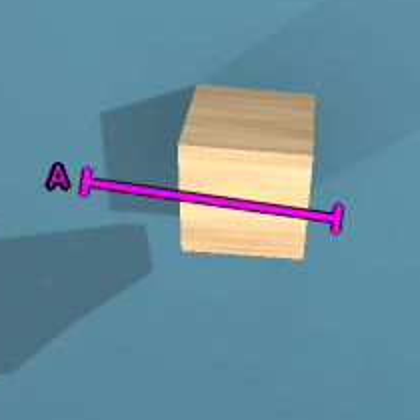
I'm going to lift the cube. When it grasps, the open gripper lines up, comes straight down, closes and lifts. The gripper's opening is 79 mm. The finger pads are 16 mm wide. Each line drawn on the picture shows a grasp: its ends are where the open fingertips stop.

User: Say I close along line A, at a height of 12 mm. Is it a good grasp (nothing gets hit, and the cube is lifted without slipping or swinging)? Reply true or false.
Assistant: true
